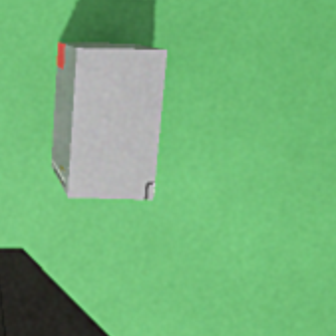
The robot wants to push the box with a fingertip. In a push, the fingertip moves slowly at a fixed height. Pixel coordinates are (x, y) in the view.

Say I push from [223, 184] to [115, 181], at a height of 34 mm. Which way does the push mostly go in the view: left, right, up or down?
left

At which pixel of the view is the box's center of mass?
[102, 115]

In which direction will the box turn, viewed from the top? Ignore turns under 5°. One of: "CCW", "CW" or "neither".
CW
